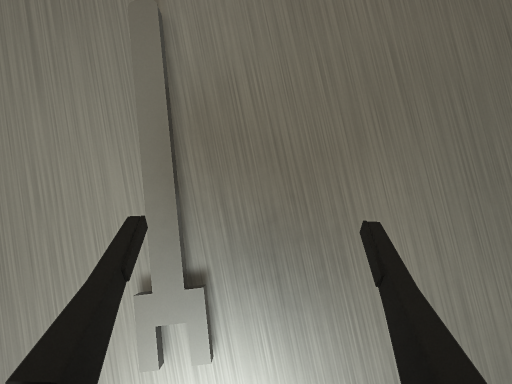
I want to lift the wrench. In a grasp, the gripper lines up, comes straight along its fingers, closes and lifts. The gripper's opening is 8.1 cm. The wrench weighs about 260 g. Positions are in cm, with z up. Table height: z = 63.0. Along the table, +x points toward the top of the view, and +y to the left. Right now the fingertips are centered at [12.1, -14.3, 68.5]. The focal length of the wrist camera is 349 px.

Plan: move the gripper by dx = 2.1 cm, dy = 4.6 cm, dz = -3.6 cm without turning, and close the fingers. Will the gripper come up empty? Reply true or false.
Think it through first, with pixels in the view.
Open fingertips: [75, 178] and [241, 182]
Their height above the table: 1.9 cm
Way in: clear.
Between the pads: nothing. They close 1.0 cm to the side of it.
Answer: true

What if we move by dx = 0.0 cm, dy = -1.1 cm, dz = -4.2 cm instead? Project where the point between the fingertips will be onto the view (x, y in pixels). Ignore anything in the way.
[275, 224]

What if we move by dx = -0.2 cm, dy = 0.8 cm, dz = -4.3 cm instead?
[238, 227]

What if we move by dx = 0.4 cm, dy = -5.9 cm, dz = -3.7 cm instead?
[376, 216]
